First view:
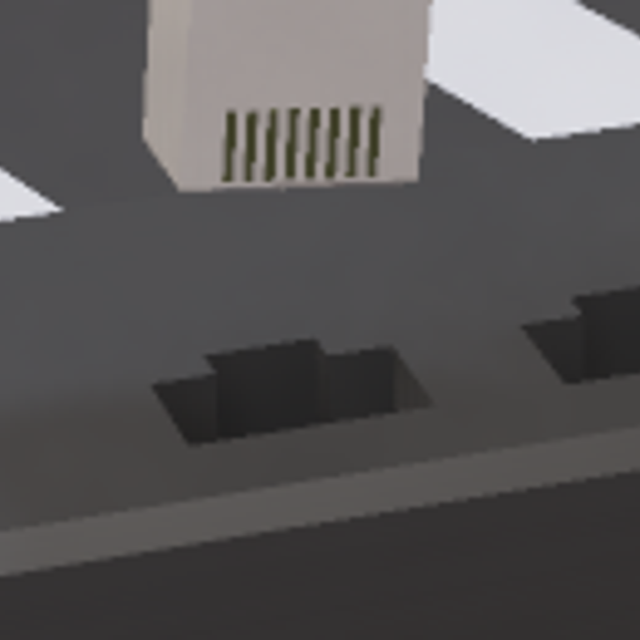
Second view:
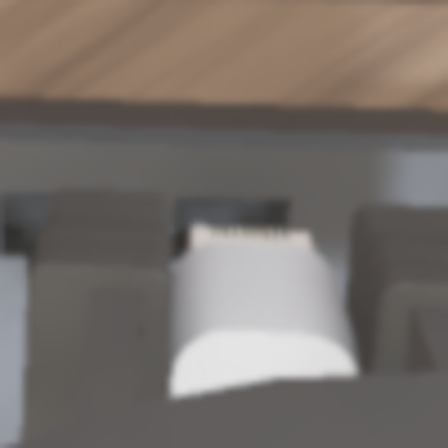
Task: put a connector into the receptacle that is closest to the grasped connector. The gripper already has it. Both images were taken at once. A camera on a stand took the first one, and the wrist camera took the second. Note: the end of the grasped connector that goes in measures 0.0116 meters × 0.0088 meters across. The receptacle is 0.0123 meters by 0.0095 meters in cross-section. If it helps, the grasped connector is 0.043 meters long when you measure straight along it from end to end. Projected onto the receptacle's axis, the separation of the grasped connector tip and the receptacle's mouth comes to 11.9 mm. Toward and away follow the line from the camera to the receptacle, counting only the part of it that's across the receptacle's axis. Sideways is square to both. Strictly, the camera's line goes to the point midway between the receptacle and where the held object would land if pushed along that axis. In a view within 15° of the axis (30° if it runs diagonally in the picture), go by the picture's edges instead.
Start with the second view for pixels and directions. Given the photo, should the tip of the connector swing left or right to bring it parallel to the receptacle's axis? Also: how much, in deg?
left, 6°
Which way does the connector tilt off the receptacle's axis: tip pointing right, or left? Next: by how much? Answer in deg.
right, 6°
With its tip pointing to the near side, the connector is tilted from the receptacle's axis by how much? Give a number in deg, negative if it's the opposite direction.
-3
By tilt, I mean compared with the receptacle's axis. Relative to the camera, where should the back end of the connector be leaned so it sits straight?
Away from the camera
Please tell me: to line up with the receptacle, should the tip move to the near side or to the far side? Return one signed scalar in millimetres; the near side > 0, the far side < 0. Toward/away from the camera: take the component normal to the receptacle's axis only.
0.1
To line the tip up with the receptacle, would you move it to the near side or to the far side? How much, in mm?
near side, 0.1 mm
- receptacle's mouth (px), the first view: [292, 395]
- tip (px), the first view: [279, 163]
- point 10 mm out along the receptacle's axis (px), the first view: [282, 202]
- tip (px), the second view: [247, 260]
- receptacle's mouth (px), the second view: [231, 231]
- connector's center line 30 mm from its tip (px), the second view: [258, 347]
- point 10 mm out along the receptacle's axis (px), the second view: [244, 254]
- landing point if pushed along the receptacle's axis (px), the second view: [231, 232]
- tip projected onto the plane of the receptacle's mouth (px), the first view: [290, 394]
